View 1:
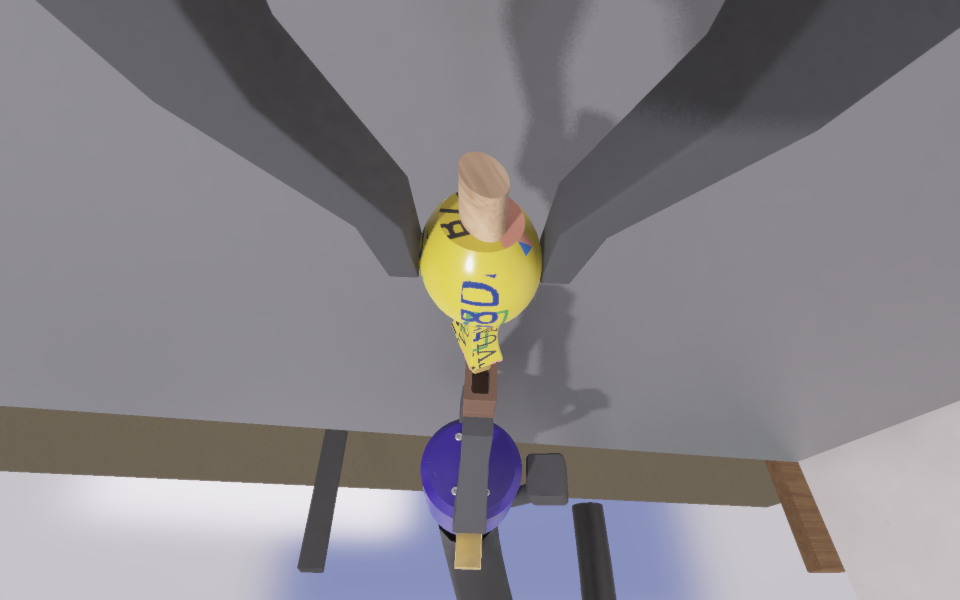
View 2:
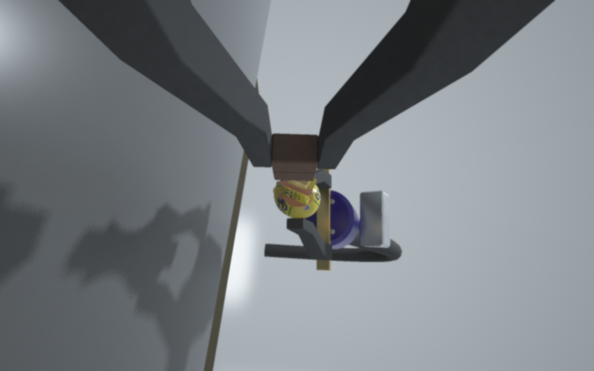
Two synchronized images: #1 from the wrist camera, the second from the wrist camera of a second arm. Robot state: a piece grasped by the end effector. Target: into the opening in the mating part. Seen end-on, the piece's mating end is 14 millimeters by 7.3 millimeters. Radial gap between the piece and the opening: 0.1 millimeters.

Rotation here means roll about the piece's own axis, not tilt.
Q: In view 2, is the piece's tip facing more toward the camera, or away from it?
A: Toward
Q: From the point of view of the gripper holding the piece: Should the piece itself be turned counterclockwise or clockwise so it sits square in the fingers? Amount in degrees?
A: 23° clockwise
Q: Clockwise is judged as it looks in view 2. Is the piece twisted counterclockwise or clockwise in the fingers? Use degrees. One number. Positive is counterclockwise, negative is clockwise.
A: -23
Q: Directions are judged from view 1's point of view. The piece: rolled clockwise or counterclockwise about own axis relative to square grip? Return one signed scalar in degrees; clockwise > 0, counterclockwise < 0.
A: -23
